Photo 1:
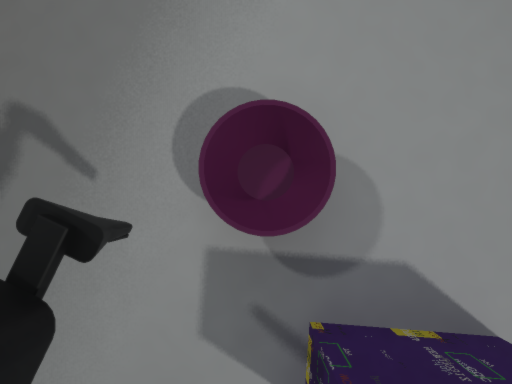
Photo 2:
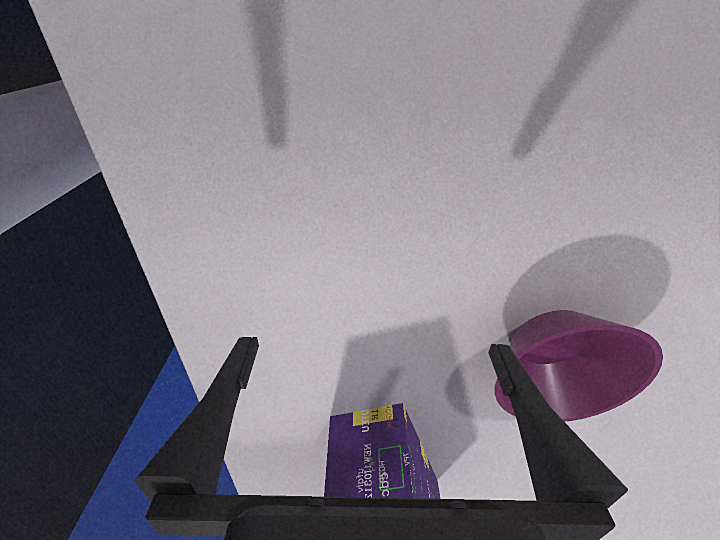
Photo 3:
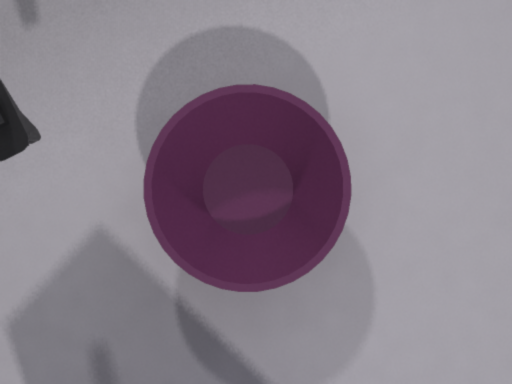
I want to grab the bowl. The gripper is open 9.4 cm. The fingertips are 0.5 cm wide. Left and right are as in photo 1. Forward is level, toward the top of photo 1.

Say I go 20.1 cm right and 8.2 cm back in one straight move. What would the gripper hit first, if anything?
The box
